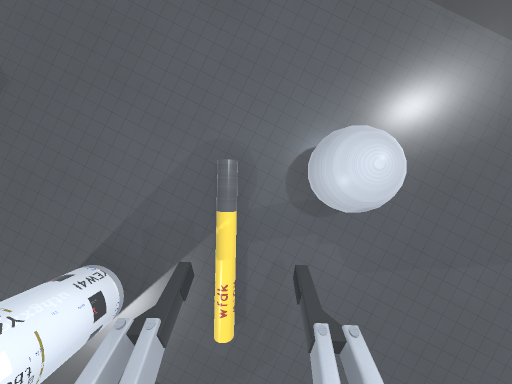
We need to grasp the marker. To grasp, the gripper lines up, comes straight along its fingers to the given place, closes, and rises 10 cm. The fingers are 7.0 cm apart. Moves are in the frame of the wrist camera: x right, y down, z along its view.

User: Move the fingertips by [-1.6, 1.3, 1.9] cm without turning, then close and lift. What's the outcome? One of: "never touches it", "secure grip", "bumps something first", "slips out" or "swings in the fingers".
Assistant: secure grip

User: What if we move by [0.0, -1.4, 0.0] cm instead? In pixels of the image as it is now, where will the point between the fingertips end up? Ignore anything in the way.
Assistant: [243, 250]

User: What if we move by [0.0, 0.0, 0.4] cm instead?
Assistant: [243, 267]

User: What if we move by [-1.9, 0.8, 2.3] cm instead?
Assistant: [221, 267]
